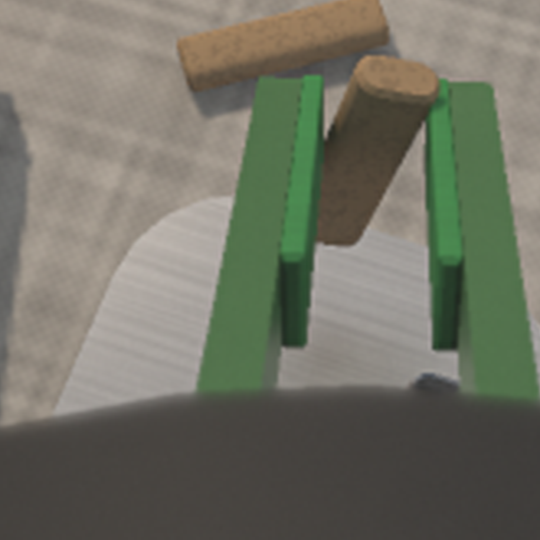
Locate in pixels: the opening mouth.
(443, 402)

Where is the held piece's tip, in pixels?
(325, 228)

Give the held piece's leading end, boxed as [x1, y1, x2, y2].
[295, 212, 355, 244]

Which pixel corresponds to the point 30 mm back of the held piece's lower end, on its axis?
(399, 76)

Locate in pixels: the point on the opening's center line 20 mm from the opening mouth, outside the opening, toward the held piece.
(460, 355)

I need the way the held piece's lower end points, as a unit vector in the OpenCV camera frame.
[-0.27, 0.46, 0.85]

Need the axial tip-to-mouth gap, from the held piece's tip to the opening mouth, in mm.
21 mm

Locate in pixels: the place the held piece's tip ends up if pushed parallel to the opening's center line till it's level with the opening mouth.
(324, 290)

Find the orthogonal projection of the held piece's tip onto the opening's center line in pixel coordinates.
(461, 353)

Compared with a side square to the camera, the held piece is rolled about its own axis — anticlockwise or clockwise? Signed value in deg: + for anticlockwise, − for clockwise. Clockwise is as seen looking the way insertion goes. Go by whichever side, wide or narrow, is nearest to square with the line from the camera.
21

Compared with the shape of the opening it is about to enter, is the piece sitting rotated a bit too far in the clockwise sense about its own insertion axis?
No

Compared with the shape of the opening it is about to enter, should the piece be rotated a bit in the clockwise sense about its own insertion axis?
Yes

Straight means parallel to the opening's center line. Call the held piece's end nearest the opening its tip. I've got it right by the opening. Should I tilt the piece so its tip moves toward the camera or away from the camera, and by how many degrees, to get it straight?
Tip away from the camera, 9°

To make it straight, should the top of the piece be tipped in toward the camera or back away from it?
It should be tipped 9 degrees in toward the camera.

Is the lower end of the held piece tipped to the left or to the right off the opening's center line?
left

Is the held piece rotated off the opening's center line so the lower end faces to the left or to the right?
left

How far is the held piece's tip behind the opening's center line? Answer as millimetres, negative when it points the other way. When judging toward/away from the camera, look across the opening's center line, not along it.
12

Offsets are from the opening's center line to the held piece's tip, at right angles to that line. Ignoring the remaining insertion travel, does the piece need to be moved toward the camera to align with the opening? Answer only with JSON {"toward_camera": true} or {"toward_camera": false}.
{"toward_camera": true}
